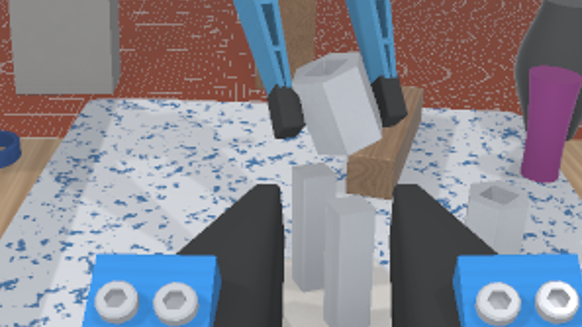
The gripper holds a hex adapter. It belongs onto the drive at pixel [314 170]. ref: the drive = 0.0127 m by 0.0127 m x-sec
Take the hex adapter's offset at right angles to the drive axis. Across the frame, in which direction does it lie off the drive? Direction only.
right
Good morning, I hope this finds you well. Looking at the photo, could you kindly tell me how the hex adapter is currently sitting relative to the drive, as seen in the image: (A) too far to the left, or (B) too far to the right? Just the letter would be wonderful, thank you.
B
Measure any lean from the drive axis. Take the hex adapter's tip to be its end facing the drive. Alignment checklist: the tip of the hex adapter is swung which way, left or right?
right
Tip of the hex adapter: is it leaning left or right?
Right.
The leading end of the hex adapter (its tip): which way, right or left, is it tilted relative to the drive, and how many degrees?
Right, 19°
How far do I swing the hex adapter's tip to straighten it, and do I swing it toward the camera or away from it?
7°, toward the camera
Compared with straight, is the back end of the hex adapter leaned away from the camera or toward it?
Toward the camera
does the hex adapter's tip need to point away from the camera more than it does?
no
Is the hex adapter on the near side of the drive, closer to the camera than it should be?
No
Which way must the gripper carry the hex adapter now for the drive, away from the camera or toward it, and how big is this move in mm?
Toward the camera, 21.1 mm.
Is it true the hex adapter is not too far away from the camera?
No
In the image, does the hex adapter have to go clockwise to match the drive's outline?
Yes.
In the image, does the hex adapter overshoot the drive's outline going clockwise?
No.
